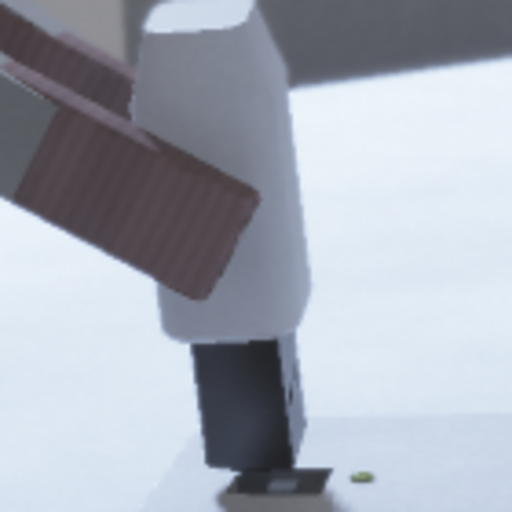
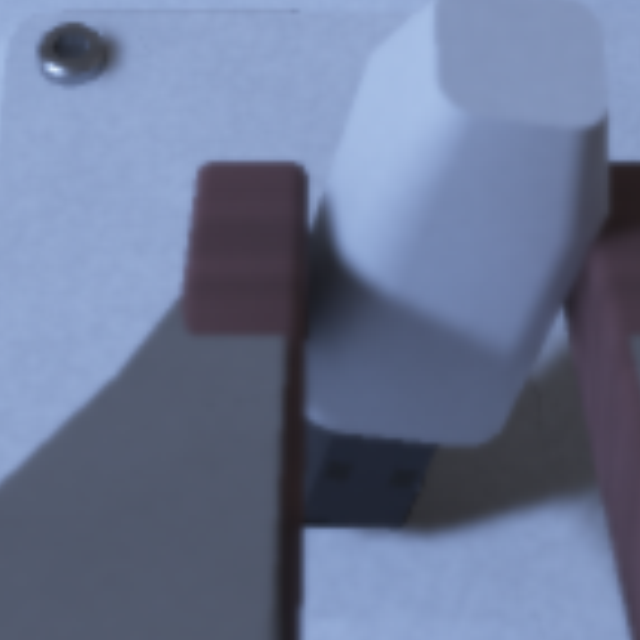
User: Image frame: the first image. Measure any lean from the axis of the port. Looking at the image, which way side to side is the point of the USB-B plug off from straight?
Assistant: Right
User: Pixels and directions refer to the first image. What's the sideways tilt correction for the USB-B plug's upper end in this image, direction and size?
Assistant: Right, 3.8°
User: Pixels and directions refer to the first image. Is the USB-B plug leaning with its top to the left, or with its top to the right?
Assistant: Top to the left
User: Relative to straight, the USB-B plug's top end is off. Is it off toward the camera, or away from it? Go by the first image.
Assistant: toward
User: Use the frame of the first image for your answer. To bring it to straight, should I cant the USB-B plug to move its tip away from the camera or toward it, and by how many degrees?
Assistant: Tip toward the camera, 11.2°
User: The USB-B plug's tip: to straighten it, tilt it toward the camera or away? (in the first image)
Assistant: Toward, by 11.2°.
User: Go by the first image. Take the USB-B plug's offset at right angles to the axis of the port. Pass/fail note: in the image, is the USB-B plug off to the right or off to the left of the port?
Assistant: Off to the left
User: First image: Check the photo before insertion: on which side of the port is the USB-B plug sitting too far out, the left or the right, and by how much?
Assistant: The left, 1.7 mm
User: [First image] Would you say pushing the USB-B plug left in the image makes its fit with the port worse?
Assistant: Yes
